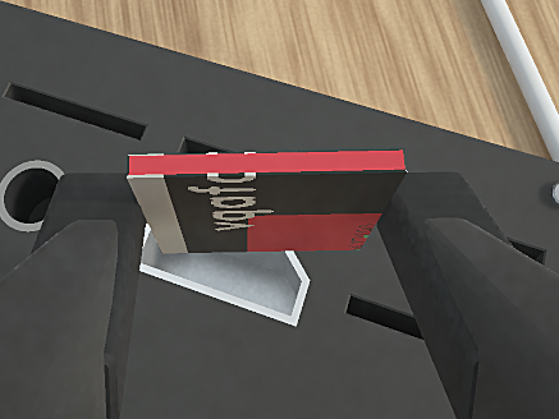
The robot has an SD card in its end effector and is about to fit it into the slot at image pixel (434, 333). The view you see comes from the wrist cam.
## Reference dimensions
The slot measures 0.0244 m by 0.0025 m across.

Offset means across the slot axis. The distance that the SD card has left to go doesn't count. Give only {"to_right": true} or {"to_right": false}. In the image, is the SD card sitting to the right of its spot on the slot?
{"to_right": false}
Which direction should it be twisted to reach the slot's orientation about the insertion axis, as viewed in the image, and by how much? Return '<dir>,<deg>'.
clockwise,20
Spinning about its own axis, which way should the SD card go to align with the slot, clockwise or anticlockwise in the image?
It should go clockwise.
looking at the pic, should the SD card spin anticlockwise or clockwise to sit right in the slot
clockwise
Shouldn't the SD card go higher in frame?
No
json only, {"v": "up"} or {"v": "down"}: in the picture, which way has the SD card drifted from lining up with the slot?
{"v": "up"}
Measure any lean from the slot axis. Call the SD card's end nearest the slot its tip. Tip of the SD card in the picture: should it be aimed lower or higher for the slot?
lower
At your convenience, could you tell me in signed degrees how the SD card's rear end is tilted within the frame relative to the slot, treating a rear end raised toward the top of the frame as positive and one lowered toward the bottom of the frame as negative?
-3°
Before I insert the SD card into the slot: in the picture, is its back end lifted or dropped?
Dropped
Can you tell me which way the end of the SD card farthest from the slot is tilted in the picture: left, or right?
Right
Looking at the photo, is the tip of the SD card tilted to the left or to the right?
To the left.
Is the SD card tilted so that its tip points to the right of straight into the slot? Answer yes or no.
no
